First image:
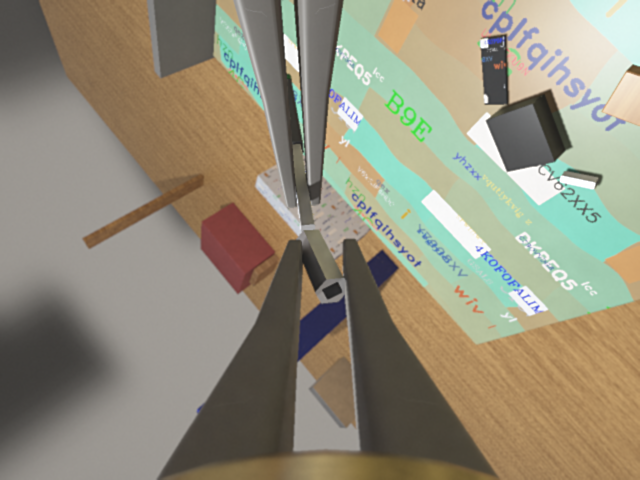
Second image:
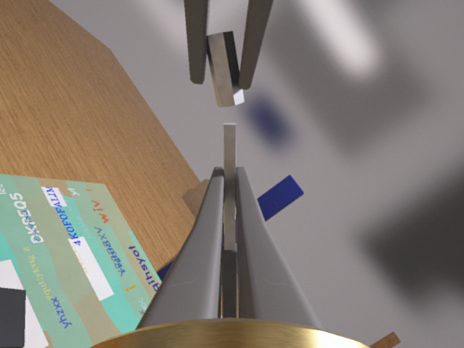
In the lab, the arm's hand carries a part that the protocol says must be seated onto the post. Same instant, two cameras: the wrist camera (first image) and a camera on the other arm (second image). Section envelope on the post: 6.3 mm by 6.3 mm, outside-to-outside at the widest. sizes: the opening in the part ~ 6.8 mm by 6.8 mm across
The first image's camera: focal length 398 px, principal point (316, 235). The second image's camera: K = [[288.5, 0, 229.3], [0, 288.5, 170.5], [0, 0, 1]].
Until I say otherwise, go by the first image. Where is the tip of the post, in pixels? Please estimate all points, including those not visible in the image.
(308, 230)
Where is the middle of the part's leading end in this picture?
(309, 240)
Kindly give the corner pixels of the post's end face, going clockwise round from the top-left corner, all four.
(300, 225), (314, 224), (315, 234), (301, 235)
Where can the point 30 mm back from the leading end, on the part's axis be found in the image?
(330, 287)
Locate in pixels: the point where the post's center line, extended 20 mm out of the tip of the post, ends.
(312, 261)
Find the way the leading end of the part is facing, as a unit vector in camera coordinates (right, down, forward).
[-0.29, -0.57, 0.77]
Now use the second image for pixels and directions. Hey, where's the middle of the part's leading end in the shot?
(230, 104)
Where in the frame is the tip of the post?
(229, 123)
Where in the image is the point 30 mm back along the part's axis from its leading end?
(219, 38)
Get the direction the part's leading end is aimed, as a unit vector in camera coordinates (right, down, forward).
[0.18, 0.91, 0.38]
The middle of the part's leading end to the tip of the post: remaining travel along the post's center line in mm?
9.9 mm
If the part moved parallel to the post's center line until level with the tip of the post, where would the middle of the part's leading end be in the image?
(230, 124)
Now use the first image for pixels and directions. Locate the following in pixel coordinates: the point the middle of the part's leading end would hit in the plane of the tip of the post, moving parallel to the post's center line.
(306, 225)
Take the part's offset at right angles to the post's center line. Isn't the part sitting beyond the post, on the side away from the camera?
No
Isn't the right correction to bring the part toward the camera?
No
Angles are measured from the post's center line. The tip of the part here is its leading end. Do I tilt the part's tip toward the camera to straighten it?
Yes.
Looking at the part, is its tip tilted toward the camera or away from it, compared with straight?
away
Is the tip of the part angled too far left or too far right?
Too far left
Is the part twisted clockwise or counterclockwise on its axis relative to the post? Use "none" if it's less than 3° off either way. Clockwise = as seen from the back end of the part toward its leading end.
counterclockwise
